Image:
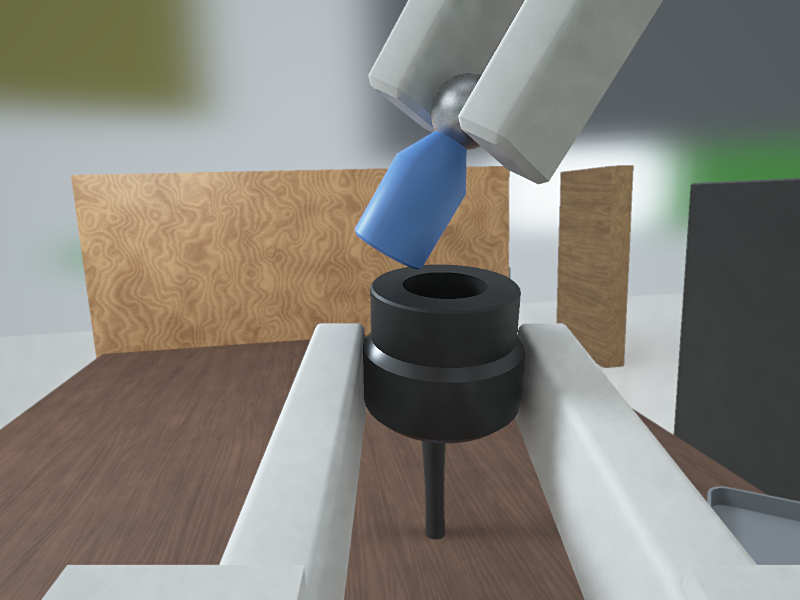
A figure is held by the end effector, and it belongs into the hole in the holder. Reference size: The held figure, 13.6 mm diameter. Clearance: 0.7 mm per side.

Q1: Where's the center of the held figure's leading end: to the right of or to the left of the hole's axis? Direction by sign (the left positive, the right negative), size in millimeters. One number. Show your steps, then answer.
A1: Leading end at (387, 250), hole at (444, 284)
Gap along the axis ≈ 5.7 mm
Pushed straight in, it lands at (387, 281)
Its miss has a component of 57.2 px to the left
Scale that way ≈ 5.62 px/mm
Offset = 57.2 / 5.62 = 10.2 mm
Answer: 10.2
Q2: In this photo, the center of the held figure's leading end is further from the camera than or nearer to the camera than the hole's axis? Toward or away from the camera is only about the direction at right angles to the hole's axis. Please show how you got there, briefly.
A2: Leading end at (387, 250), hole at (444, 284)
Gap along the axis ≈ 5.7 mm
Pushed straight in, it lands at (387, 281)
Its miss has a component of 2.2 px further from the camera
Scale that way ≈ 1.75 px/mm
Offset = 2.2 / 1.75 = 1.3 mm
Answer: Further
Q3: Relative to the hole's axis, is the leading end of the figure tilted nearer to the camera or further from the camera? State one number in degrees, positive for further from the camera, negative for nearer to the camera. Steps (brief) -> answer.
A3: If it were straight, the figure would be seen about 75° from end-on
It's seen about 83° from end-on
Its rear end leans 83 - 75 = 8° further from the camera, so its leading end points nearer to the camera
Answer: -8
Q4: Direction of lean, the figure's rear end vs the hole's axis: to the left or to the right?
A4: Right
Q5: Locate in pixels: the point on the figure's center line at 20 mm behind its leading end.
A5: (446, 148)
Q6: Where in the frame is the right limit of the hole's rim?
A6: (487, 285)
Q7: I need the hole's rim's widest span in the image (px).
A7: 85 px
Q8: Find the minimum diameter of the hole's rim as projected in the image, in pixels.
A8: 26 px
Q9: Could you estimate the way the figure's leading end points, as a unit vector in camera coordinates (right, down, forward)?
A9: [-0.50, 0.84, 0.18]
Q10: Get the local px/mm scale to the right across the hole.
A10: 5.7
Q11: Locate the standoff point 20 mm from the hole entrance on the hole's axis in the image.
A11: (448, 168)
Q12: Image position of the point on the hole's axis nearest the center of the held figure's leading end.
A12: (445, 253)
